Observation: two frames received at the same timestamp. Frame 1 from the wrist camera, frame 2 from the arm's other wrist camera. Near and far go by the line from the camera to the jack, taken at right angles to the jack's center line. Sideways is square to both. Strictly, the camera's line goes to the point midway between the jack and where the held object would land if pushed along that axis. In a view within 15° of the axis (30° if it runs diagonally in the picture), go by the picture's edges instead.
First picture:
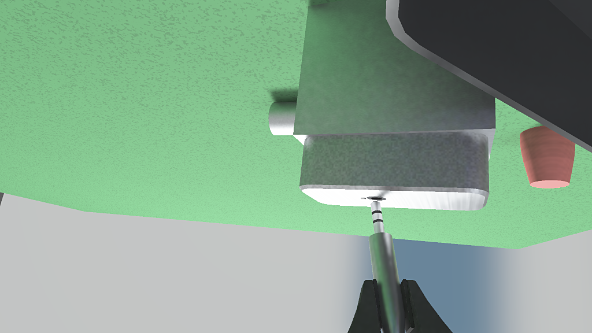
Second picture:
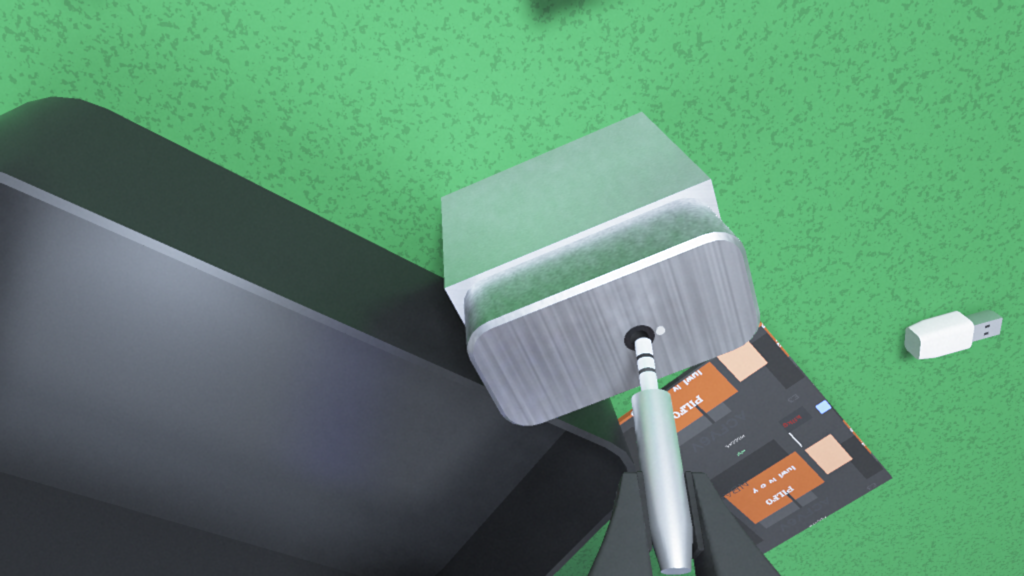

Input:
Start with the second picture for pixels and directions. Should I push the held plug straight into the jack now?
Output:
No. Swing the held plug's tail end 15° to the right and 17° nearer to the camera, pivoting on its leading end. Then guide it straight in.
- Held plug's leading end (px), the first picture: [375, 202]
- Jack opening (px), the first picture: [376, 198]
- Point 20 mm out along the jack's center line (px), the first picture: [373, 254]
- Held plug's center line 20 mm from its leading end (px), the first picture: [382, 254]
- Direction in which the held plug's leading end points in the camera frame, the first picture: [0.00, -0.80, 0.60]
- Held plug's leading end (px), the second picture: [642, 340]
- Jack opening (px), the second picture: [639, 338]
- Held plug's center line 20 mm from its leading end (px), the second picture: [654, 425]
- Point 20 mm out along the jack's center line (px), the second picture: [668, 397]
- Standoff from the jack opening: 2 mm
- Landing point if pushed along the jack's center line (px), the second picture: [640, 336]
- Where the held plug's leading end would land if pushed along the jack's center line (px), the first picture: [375, 198]
